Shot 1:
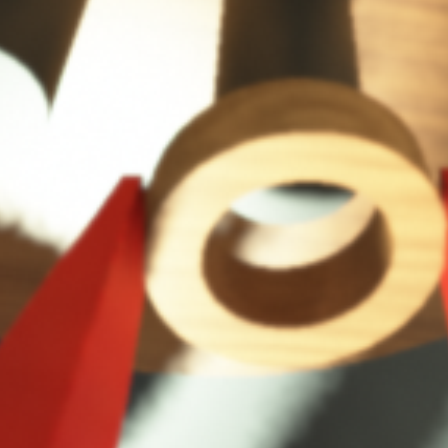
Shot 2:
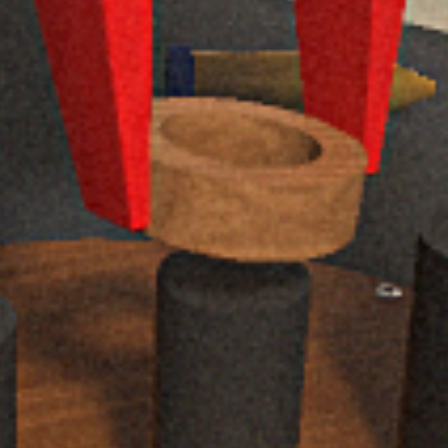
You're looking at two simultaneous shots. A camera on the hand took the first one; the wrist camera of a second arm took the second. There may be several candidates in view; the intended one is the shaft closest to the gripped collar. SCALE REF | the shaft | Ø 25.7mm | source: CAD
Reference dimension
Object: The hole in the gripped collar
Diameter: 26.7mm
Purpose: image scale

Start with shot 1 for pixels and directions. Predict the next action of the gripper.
Tilt the gripped collar's tail end 6° left, pivoting on its leading end. Shift the gripped collar 2 mm away from the camera. Then push it straight on.
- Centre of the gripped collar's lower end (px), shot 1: [288, 197]
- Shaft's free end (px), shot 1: [287, 161]
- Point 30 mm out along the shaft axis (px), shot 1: [289, 305]
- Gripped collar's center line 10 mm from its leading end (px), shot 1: [296, 245]
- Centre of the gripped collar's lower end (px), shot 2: [230, 209]
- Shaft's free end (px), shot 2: [234, 274]
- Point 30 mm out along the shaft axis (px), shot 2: [243, 104]
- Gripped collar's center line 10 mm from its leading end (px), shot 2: [238, 152]
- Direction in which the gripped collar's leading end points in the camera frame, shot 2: [-0.13, 0.95, 0.28]
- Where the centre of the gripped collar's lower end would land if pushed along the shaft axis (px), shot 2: [226, 269]
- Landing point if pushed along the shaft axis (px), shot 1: [287, 150]
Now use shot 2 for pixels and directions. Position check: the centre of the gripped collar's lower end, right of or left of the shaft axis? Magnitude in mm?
1 mm left
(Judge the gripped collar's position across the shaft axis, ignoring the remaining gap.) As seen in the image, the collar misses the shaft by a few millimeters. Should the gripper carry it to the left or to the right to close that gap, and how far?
To the right, 1 mm
